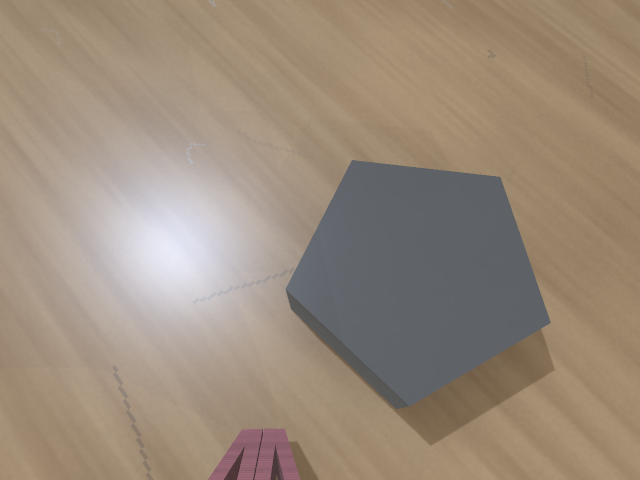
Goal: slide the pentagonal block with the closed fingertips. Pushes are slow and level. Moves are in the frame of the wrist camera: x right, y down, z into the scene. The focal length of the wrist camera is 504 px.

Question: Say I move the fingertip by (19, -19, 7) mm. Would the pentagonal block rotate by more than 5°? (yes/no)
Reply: no

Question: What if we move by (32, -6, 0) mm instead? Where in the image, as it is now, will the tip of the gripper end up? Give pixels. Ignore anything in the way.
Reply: (454, 404)
